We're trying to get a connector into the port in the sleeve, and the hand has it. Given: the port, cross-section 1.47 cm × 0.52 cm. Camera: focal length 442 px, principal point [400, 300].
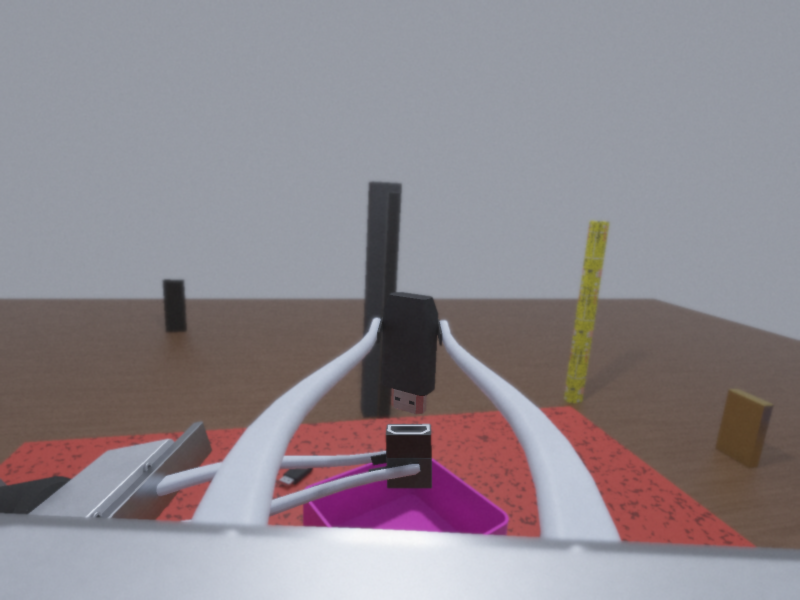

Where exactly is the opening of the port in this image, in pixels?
[408, 429]

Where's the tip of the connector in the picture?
[407, 409]

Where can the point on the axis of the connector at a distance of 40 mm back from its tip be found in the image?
[410, 307]

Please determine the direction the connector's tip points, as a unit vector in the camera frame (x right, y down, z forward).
[-0.03, 0.98, 0.21]

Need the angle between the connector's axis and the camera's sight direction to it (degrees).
64.1°

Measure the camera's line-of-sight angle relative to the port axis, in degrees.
61.6°

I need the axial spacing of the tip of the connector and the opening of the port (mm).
12 mm

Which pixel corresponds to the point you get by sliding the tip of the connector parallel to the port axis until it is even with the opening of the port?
[407, 437]

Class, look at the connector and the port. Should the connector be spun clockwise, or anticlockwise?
anticlockwise

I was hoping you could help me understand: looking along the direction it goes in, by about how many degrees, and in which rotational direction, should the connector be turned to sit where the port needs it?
29.4° counterclockwise

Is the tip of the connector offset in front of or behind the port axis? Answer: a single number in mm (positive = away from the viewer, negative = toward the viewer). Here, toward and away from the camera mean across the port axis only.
-6

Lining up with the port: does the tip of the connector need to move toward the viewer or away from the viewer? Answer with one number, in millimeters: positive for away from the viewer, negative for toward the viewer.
6

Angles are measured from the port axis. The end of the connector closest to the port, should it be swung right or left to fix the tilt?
It should be swung right.

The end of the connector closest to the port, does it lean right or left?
It leans left.
